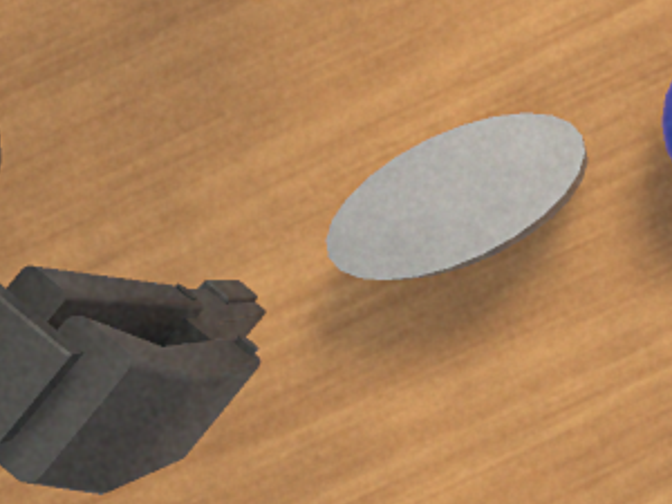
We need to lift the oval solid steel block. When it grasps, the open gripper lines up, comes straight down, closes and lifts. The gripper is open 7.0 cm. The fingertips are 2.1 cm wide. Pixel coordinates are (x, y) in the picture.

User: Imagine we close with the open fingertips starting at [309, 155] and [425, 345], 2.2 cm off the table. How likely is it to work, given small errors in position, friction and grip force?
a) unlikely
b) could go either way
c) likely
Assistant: b
